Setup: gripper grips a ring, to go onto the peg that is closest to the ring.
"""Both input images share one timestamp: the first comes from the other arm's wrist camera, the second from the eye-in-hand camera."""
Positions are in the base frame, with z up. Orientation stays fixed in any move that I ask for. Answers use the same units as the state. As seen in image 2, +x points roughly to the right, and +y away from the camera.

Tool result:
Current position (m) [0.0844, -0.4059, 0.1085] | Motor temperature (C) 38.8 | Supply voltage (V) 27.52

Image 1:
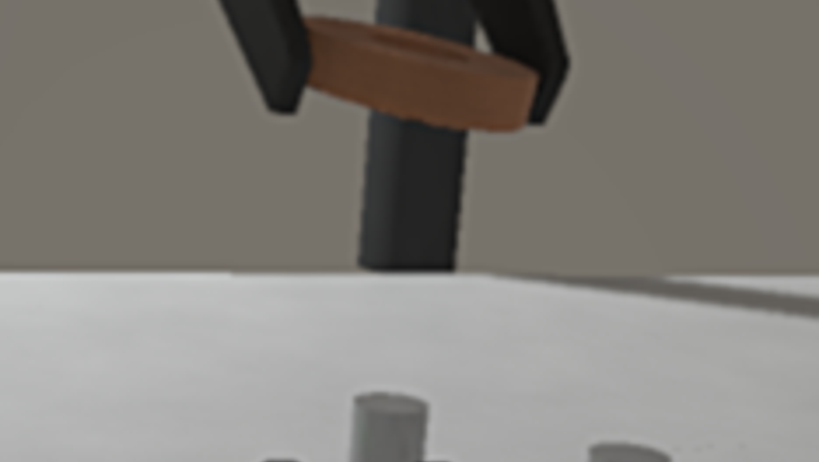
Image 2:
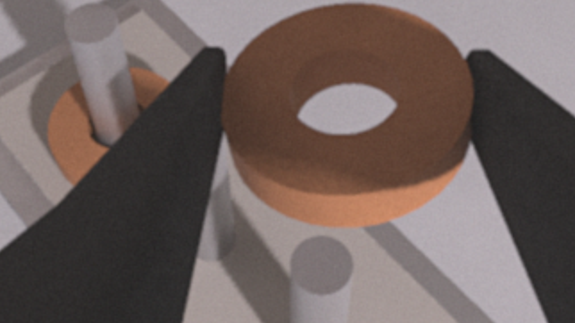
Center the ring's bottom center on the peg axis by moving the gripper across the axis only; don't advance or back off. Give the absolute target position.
[0.0814, -0.4070, 0.1085]
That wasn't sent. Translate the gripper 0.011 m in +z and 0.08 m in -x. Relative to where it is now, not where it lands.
[-0.0800, 0.0000, 0.0110]
